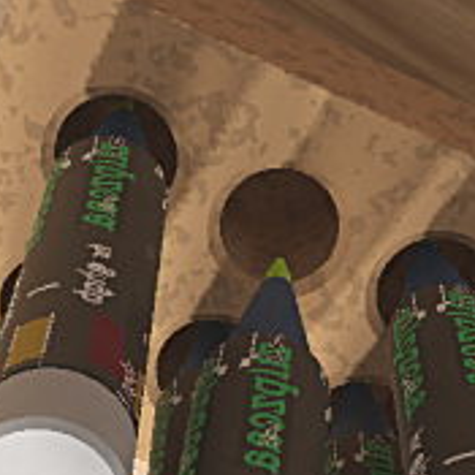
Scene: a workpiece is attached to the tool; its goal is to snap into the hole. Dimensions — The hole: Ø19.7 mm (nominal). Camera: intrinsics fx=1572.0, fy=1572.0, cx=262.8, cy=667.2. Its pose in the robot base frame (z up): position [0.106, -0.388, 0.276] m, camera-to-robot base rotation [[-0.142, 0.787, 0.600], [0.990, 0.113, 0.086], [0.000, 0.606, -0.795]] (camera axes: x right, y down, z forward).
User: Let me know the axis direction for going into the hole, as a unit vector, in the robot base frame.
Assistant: [0.00, 0.00, -1.00]
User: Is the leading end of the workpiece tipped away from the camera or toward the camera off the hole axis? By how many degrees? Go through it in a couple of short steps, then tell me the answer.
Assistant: If it were straight, the workpiece would be seen about 23° from end-on
It's seen about 24° from end-on
Its tail end leans 24 - 23 = 1° away from the camera, so its leading end points toward the camera
Answer: toward, 1°
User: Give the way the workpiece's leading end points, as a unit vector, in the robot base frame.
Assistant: [-0.02, 0.06, -1.00]
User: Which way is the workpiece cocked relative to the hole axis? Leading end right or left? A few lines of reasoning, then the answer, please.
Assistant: Leading end at (279, 263)
50 mm back along its center line: (259, 421)
If it were straight, that would be at (283, 416)
The difference has a component of 23.7 px left
At about 7.63 px/mm, that's 23.7 / 7.63 = 3.1 mm
Its tail end leans asin(3.1 / 50) = 4° that way, so its leading end points right
Answer: right
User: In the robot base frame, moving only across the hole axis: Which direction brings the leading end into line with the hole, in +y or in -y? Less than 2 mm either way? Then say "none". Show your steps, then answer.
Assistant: Move right ≈ 0.1 mm, along [-0.17, 0.99, 0.00]
Move away from the camera ≈ -0.1 mm, along [0.99, 0.17, 0.00]
y: 0.1 × 0.99 + -0.1 × 0.17 = 0.1 mm
Answer: none
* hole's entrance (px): (279, 231)
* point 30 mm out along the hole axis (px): (281, 309)
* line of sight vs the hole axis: 22°
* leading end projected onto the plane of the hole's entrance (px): (279, 232)
